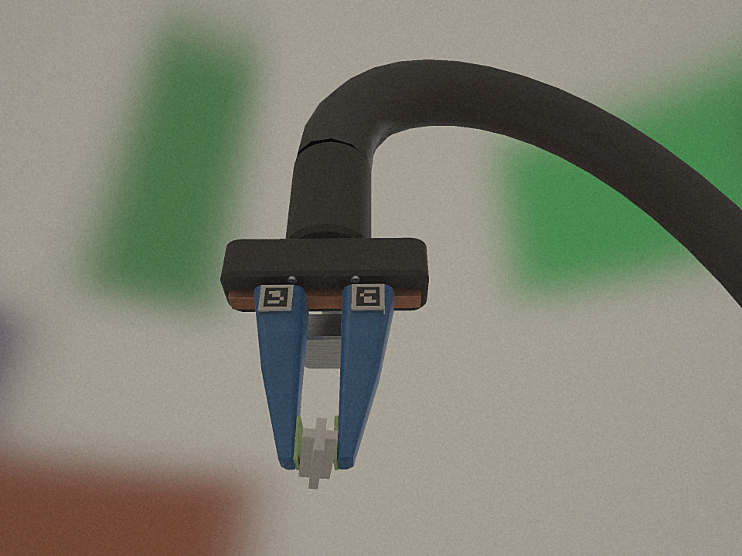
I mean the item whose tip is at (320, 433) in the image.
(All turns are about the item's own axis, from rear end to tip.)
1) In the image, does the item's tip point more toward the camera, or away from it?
Toward
